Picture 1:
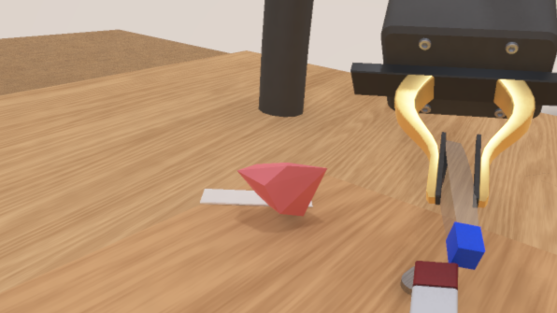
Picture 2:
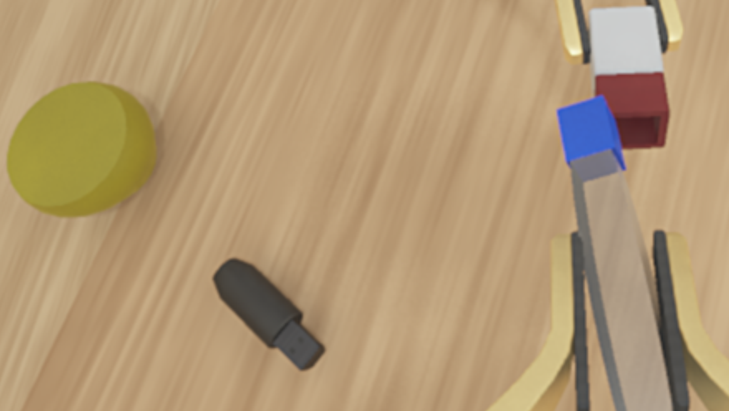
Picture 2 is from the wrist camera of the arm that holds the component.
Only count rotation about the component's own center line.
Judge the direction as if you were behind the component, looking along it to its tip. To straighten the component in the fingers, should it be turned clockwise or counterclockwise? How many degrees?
16° clockwise
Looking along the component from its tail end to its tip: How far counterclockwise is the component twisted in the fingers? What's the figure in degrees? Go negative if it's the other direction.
16
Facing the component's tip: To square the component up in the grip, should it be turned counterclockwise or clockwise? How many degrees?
16° counterclockwise
